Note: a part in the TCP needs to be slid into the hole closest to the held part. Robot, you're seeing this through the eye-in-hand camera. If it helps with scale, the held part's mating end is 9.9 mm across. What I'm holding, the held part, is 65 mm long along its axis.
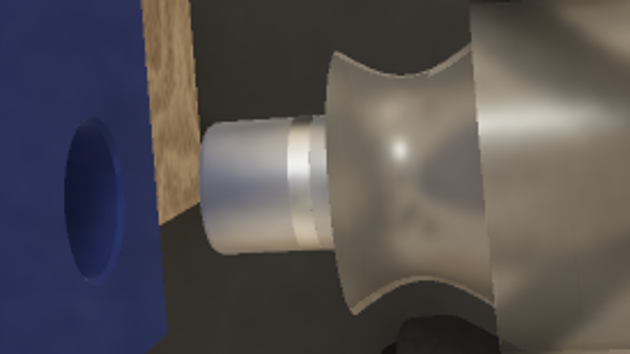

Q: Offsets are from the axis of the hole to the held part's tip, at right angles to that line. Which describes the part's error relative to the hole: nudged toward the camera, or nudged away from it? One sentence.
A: It's nudged away from the camera.
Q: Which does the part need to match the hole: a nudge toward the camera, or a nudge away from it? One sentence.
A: It needs a nudge toward the camera.
